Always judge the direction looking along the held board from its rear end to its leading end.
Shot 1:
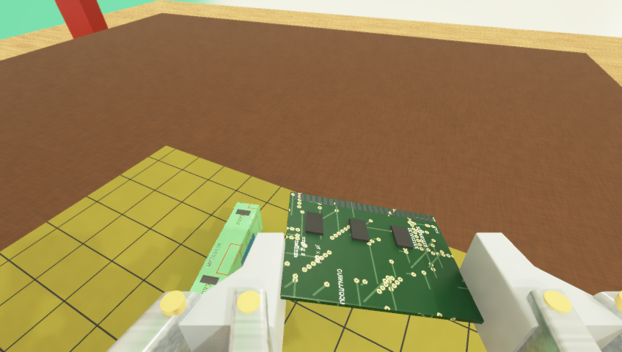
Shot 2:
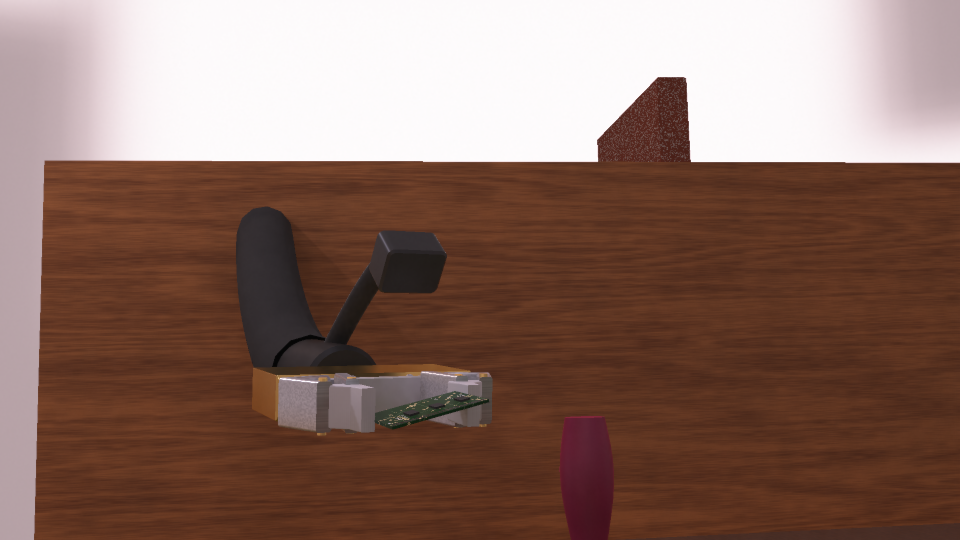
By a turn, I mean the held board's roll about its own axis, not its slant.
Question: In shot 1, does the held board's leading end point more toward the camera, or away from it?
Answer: away

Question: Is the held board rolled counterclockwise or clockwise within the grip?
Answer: clockwise

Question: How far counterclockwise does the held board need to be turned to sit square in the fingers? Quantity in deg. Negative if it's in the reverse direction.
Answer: 12
